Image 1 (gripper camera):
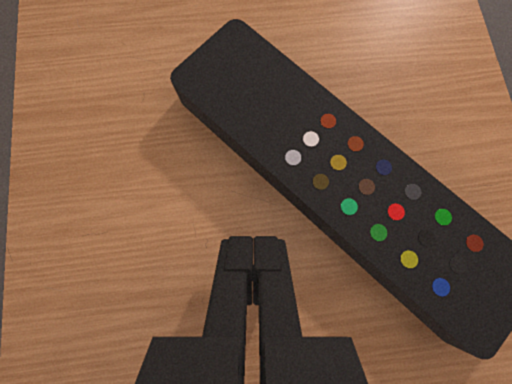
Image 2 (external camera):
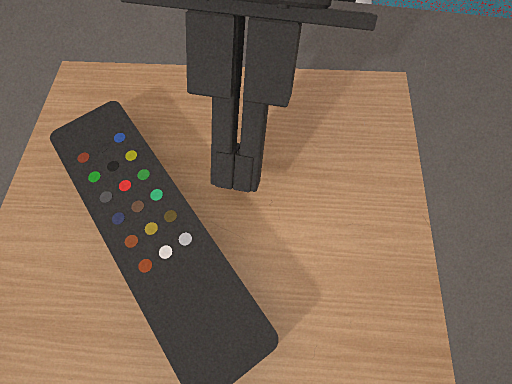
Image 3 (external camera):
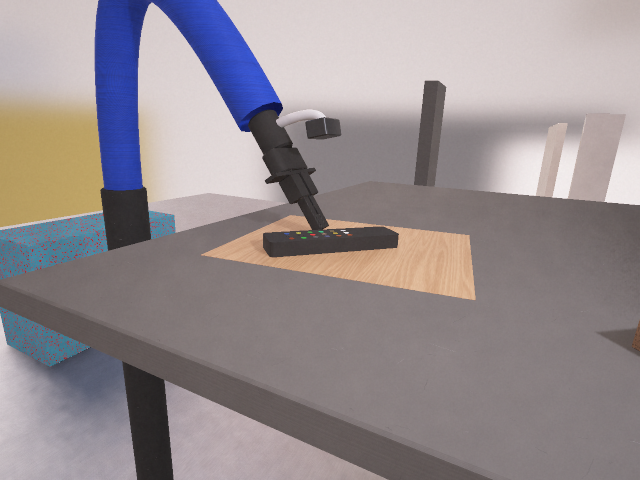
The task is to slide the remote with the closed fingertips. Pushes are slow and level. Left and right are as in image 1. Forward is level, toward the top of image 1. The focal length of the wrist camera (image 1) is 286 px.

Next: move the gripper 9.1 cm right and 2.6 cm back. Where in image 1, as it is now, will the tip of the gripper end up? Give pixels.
(468, 314)

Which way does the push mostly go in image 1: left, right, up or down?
right

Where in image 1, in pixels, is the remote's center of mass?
(339, 174)

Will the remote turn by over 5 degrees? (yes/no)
yes
